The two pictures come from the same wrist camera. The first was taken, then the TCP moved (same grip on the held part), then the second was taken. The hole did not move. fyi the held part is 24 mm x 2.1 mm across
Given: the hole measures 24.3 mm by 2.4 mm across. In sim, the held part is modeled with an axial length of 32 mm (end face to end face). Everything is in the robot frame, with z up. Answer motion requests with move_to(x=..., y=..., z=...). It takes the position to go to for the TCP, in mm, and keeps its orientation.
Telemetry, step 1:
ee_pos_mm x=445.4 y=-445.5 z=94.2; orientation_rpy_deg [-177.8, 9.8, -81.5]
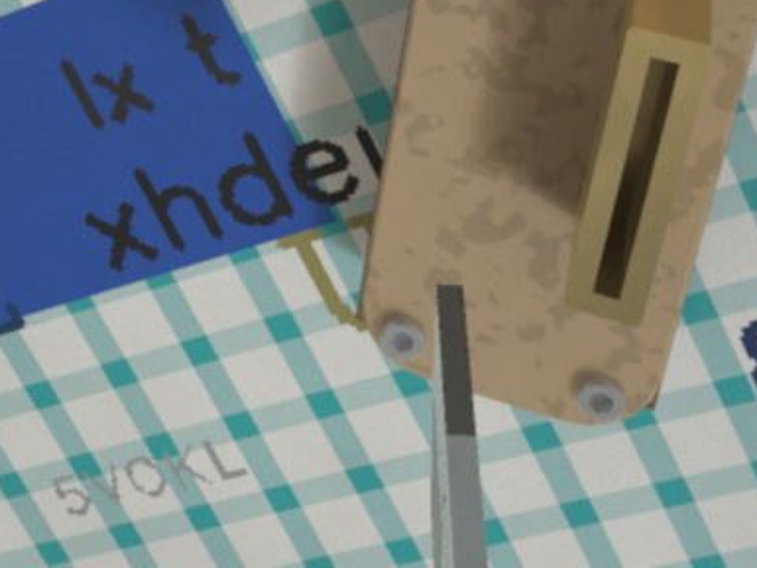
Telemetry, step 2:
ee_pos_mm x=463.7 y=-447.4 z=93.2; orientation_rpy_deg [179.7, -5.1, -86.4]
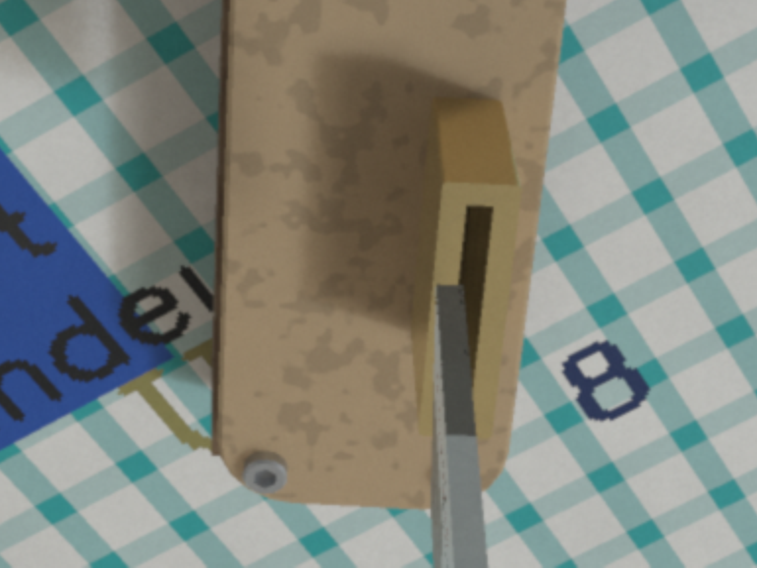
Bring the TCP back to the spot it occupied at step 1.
move_to(x=445.4, y=-445.5, z=94.2)
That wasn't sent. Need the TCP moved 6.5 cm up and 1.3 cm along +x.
move_to(x=476.7, y=-447.4, z=158.2)
